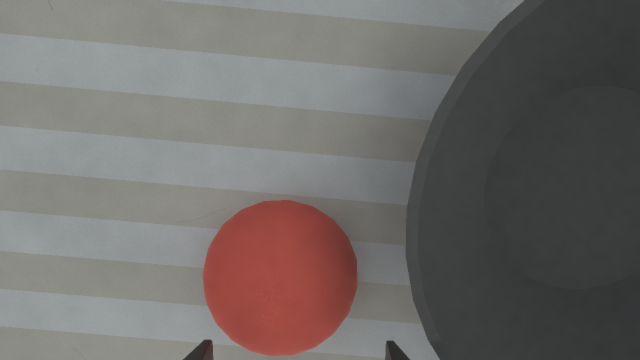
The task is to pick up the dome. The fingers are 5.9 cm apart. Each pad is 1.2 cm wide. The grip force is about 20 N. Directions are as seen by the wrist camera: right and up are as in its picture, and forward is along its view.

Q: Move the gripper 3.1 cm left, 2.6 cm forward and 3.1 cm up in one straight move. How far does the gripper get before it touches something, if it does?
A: About 2.4 cm

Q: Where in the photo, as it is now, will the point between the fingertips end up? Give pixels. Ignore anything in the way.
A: [225, 250]

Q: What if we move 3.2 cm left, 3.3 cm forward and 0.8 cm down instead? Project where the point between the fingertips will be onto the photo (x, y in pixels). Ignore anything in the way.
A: [228, 340]

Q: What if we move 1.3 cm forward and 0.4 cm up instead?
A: [300, 327]

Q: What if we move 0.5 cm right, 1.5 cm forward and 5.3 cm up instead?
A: [313, 197]
